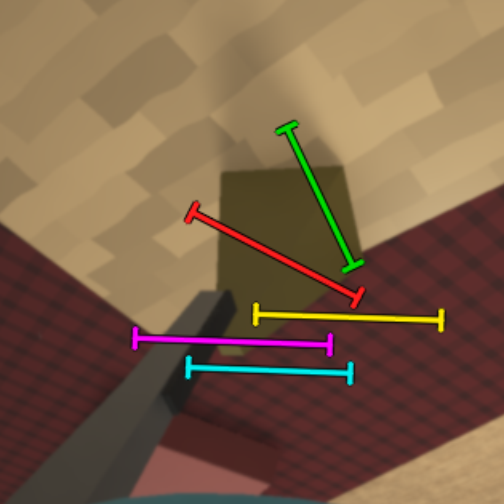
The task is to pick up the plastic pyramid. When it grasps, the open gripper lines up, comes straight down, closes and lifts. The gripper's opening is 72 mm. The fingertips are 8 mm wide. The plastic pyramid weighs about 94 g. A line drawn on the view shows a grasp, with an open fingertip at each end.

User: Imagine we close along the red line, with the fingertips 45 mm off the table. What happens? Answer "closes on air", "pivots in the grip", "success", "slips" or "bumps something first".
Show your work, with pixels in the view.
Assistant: Open fingertips: [192, 212] and [357, 297]
Way in: clear.
The fingers overlap it by 15 mm from their tips.
They meet a corner or a slope.
That's too steep for friction to hold.
Answer: slips
